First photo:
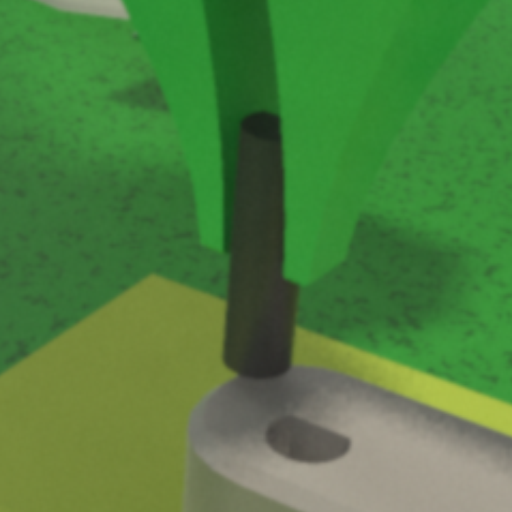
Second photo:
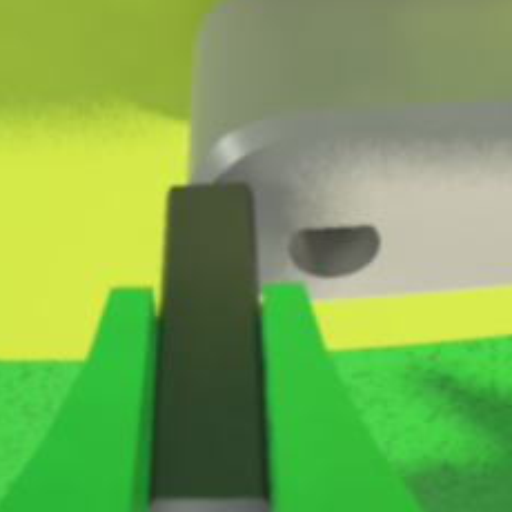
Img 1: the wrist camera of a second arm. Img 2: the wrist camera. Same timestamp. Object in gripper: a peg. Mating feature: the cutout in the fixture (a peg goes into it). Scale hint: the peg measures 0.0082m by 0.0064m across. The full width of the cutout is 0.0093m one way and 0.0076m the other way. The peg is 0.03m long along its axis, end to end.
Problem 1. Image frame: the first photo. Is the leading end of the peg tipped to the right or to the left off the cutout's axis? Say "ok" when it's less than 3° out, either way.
ok
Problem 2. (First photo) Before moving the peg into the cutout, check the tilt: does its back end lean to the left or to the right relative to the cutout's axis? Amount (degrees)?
Right, 1°
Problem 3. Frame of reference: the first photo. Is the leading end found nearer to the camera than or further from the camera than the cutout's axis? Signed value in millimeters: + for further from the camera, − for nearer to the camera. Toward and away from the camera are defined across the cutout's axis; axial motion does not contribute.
+12.9
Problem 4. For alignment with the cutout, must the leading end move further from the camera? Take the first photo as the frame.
No
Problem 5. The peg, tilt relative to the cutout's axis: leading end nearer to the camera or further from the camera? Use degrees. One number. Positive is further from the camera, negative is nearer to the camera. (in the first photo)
+1
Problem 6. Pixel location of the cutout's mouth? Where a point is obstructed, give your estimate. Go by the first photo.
[308, 438]
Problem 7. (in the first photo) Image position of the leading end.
[257, 359]
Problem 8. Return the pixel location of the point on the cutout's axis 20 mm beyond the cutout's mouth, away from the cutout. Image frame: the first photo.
[324, 277]
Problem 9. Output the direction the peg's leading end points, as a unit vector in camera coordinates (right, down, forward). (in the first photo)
[-0.03, 0.87, 0.49]
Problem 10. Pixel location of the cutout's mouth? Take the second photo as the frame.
[334, 247]
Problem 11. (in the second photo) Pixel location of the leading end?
[209, 202]
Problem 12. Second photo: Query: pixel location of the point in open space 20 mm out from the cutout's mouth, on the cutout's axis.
[356, 421]
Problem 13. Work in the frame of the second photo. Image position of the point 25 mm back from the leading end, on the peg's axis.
[209, 451]
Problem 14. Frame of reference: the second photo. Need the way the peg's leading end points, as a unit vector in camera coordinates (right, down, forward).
[0.00, -0.64, 0.77]
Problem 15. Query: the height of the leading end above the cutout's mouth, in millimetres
1.5 mm
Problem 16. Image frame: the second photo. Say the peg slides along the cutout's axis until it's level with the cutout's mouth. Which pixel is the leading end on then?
[210, 191]
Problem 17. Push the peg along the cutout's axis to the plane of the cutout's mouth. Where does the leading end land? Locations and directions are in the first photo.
[256, 370]
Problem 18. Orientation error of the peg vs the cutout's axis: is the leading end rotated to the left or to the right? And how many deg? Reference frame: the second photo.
Left, 1°
